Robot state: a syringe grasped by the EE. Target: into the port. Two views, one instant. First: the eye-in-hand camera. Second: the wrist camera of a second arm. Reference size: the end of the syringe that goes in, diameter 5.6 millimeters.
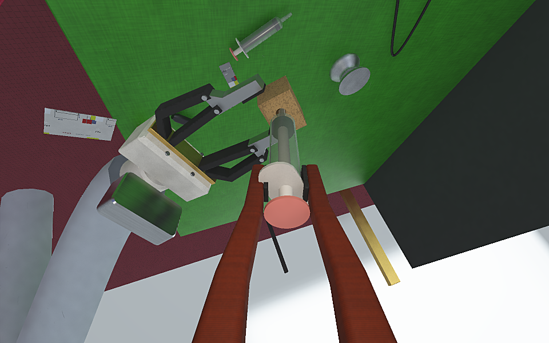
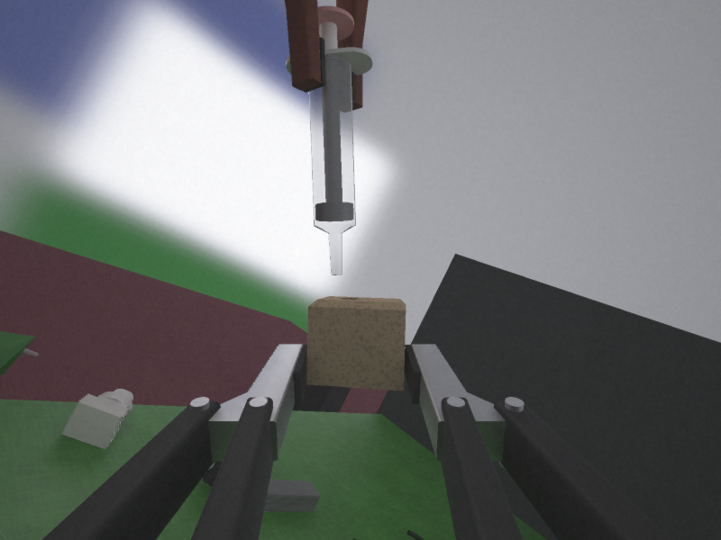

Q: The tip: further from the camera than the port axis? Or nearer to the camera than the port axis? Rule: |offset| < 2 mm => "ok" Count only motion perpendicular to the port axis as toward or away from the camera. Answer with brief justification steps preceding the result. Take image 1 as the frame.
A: Image 1: tip at (281, 110), port at (281, 113)
Image 2: tip at (336, 274), port at (350, 298)
Let g be the gap along the axis, d the offset away from image 1's camera, and s the offset to the right in image 1
s ≈ 1.0 mm
In image 1 it looks -1.4 mm out along the axis: 0.48 g + 0.88 d = -1.4
In image 2 it looks 9.3 mm out along the axis: 1.0 g - 0.03 d + 0.06 s = 9.3
Solving: g = 9.0 mm, d = -6.5 mm
So: Nearer

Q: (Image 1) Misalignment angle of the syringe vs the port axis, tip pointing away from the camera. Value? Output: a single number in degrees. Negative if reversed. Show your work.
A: Tip at (281, 110)
50 mm back along its center line: (283, 150)
If it were straight, that would be at (290, 151)
The difference has a component of 2.5 px nearer to the camera
At about 1.37 px/mm, that's 2.5 / 1.37 = 1.8 mm
Its back end leans asin(1.8 / 50) = 2° that way, so its tip points further from the camera
So: 2

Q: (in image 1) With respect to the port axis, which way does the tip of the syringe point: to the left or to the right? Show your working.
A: Tip at (281, 110)
50 mm back along its center line: (283, 150)
If it were straight, that would be at (290, 151)
The difference has a component of 6.0 px to the left
At about 1.72 px/mm, that's 6.0 / 1.72 = 3.5 mm
Its back end leans asin(3.5 / 50) = 4° that way, so its tip points to the right
So: Right

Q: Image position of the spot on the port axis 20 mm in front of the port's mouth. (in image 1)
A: (283, 126)

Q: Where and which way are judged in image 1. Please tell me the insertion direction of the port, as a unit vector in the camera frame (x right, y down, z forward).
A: [-0.08, -0.66, 0.75]

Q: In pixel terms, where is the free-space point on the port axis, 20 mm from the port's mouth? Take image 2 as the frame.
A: (351, 247)

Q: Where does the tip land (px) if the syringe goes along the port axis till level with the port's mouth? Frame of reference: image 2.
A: (336, 297)

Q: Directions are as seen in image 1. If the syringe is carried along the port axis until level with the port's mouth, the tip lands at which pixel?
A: (280, 105)
